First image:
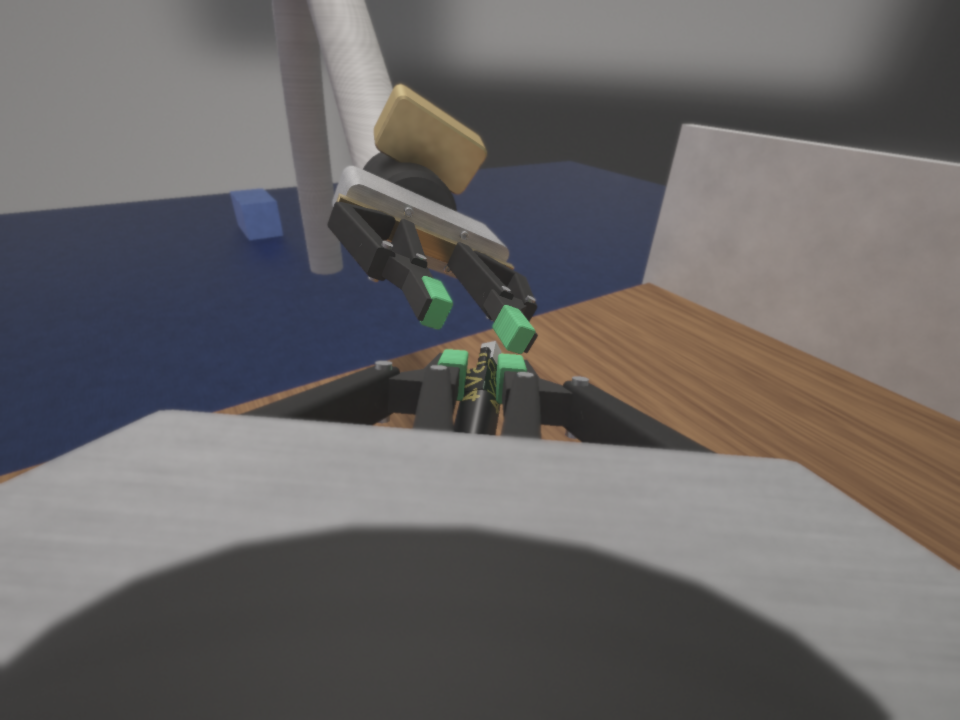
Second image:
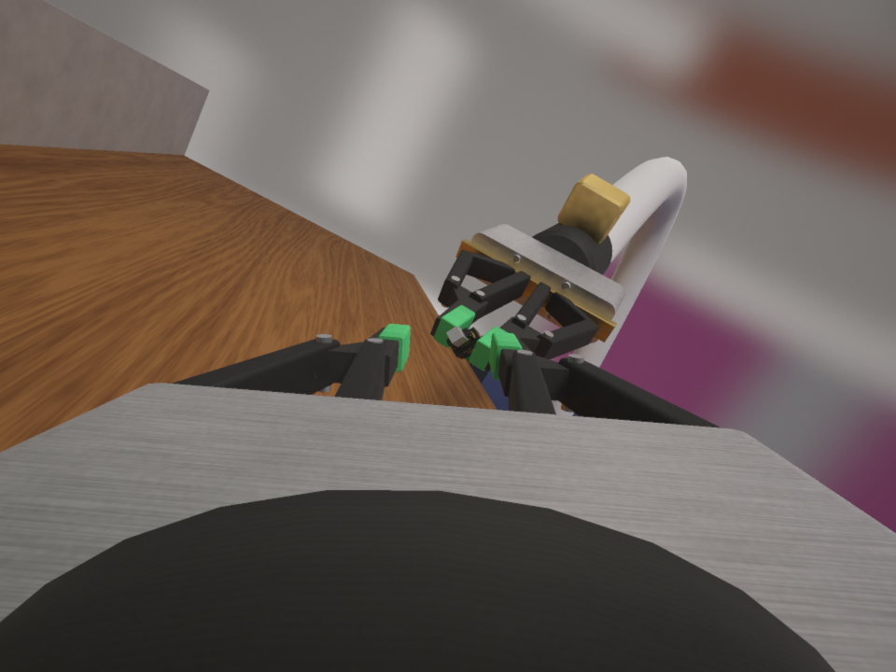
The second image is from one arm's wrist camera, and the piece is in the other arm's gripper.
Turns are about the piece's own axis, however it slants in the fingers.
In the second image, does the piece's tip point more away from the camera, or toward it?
toward

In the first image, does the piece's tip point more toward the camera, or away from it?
away

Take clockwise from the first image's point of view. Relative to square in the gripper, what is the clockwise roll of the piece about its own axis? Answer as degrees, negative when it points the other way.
-27.0
